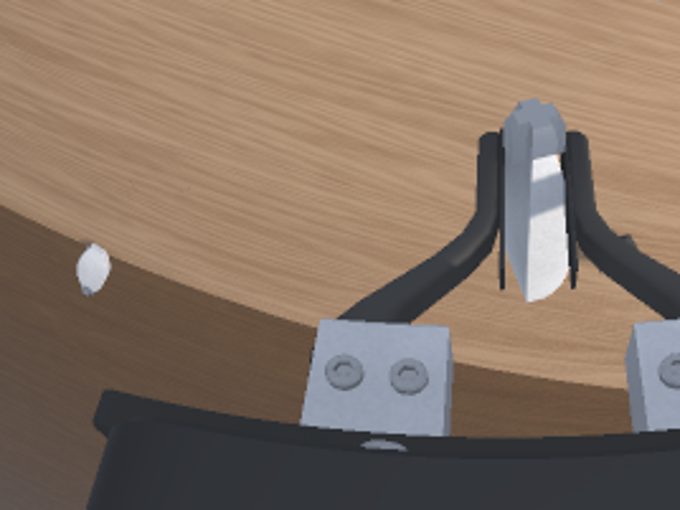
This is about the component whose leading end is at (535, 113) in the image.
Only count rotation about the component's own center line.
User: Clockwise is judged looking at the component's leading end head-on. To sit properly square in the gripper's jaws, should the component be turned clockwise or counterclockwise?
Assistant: clockwise
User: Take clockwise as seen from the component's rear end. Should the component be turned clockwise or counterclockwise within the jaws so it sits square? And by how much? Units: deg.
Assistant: 17.9° counterclockwise
